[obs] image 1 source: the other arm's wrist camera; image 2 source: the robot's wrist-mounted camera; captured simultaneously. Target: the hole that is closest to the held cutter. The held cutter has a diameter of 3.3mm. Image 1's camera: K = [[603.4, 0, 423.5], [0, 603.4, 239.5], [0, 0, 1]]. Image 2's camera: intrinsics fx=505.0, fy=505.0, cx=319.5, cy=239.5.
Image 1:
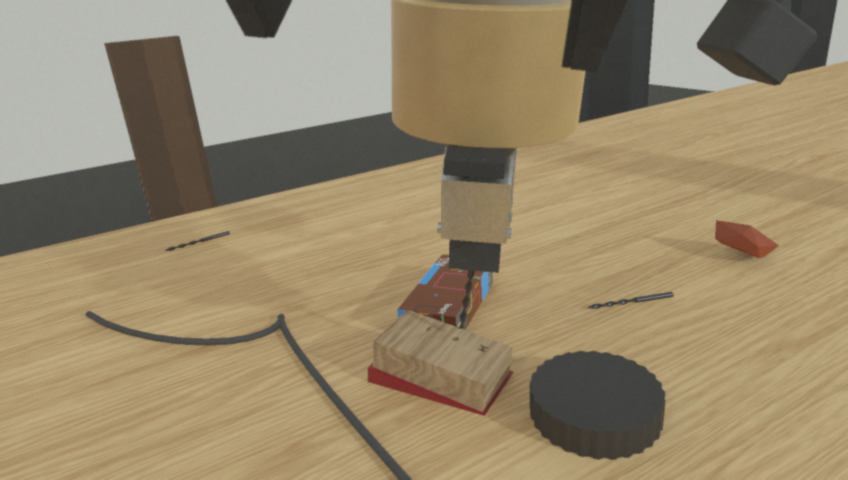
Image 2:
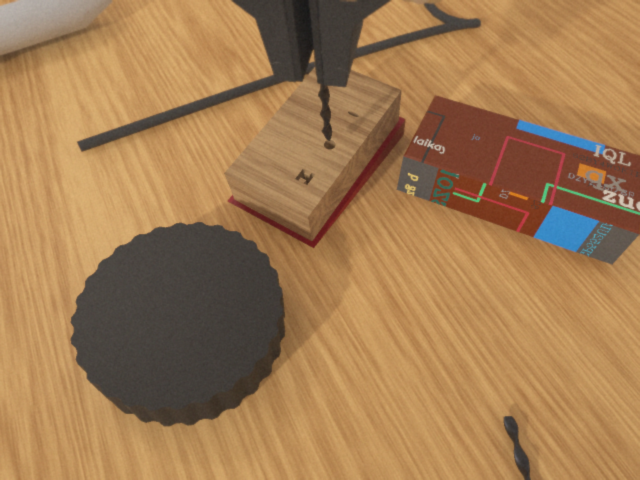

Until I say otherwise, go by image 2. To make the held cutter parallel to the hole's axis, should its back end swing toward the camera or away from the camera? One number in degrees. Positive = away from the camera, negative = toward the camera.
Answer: 4
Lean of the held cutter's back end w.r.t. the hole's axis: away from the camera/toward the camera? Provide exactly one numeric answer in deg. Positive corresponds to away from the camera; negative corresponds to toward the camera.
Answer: -4
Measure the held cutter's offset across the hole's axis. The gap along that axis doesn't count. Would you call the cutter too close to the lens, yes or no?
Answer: Yes
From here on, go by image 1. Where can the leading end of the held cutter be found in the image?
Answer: [461, 327]
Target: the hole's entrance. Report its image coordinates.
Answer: [455, 338]
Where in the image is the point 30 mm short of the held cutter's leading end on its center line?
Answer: [470, 273]
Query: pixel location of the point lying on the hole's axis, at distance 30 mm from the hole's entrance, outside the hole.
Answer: [459, 285]
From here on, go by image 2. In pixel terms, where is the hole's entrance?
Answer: [329, 144]
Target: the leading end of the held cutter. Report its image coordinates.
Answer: [327, 136]
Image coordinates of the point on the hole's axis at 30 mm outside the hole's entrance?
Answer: [324, 74]
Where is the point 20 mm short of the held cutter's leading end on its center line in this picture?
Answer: [323, 94]
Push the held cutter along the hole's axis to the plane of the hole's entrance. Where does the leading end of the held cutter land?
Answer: [328, 150]
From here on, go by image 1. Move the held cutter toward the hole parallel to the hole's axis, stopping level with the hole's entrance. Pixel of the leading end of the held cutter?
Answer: [460, 339]
